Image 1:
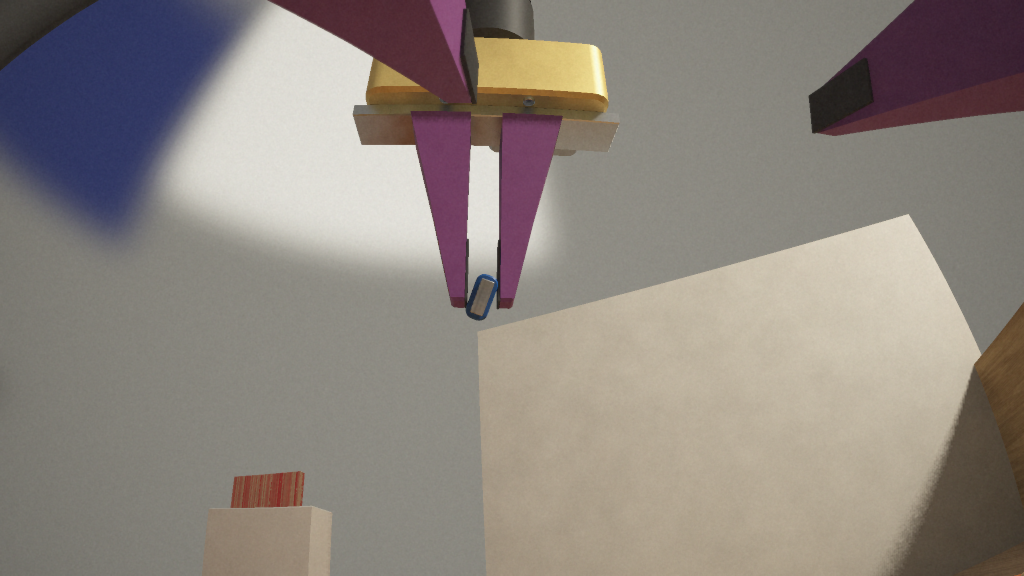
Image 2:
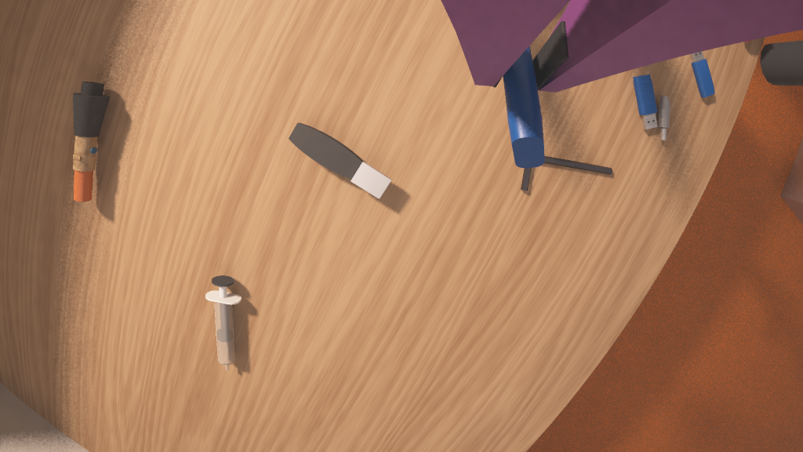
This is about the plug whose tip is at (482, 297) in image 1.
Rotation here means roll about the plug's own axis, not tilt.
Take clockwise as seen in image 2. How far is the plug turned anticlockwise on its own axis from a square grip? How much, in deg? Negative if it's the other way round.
19

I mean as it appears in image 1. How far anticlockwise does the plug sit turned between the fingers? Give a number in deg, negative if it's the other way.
-19

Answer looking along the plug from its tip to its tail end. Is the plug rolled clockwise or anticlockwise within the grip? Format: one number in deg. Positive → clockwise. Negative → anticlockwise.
19

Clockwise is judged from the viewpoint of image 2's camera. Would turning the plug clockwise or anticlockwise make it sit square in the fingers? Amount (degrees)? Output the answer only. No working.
clockwise, 19°
